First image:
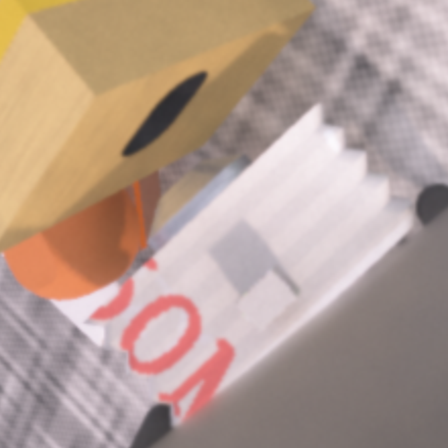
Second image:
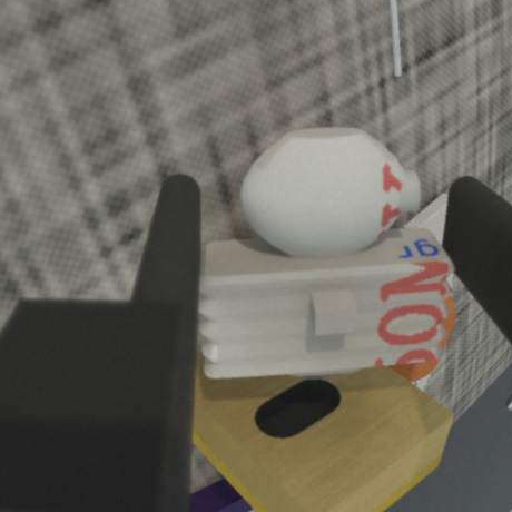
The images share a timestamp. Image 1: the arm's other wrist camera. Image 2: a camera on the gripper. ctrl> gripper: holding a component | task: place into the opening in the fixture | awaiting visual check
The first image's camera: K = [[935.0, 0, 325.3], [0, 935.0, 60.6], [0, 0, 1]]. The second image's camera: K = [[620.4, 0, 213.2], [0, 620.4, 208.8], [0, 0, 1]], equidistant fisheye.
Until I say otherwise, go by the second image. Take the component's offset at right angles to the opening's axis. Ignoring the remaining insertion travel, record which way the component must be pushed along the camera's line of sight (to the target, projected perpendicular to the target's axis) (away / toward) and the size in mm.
Toward, 2 mm
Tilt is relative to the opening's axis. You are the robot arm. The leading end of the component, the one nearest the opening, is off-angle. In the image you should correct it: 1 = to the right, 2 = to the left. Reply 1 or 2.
2
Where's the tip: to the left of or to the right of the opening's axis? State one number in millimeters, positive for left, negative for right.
-5
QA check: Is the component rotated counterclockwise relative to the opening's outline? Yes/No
No
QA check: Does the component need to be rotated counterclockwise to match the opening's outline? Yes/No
Yes
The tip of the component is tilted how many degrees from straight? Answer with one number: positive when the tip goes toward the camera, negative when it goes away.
+5°
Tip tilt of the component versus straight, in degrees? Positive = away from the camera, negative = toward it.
-5°
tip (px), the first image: [181, 180]
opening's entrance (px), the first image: [164, 114]
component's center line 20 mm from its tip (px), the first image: [258, 267]
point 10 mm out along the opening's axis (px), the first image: [200, 158]
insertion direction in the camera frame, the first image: [-0.66, -0.73, 0.19]
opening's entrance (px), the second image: [298, 407]
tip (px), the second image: [322, 371]
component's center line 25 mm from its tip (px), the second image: [324, 280]
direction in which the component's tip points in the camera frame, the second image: [0.07, 0.91, 0.41]
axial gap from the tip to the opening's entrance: 10 mm
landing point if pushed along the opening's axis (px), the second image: [319, 400]
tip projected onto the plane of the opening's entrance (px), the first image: [144, 136]
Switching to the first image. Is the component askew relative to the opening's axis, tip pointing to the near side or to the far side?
near side
